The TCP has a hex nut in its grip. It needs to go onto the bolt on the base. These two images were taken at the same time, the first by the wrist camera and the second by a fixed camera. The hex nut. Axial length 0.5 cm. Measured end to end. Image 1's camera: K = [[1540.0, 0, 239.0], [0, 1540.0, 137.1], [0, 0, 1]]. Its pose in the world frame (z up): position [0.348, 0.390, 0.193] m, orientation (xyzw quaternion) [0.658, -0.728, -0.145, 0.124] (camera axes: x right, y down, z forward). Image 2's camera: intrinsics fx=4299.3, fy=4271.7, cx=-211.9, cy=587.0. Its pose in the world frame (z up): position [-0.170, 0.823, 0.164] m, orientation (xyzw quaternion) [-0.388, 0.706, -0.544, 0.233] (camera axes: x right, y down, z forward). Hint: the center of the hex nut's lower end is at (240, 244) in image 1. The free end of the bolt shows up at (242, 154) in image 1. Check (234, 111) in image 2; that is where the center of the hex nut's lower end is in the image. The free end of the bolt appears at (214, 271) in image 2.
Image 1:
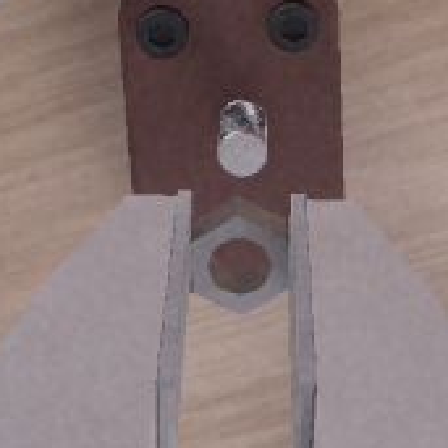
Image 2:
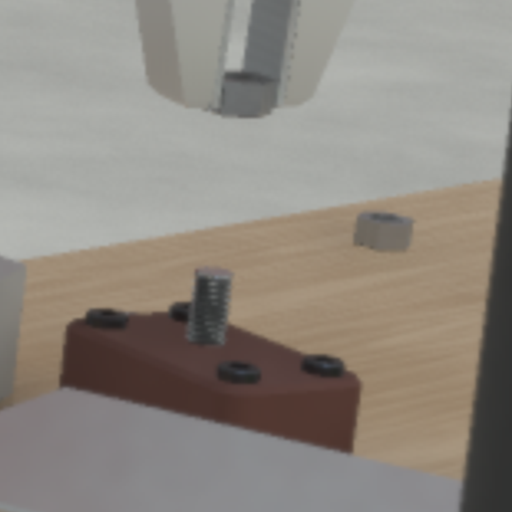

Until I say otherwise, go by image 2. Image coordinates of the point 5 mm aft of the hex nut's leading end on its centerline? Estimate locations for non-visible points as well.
(238, 77)

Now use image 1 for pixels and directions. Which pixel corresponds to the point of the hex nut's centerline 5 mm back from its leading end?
(239, 266)

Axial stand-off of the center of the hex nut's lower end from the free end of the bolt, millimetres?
23.9 mm

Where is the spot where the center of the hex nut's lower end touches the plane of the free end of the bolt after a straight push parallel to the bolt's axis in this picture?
(242, 154)

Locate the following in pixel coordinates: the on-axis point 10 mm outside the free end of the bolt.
(241, 189)

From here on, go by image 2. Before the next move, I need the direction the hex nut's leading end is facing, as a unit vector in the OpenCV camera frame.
[-0.09, 0.95, 0.30]

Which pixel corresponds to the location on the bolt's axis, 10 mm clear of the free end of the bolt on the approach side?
(222, 204)

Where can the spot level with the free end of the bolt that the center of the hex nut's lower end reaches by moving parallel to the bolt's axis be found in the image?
(214, 271)
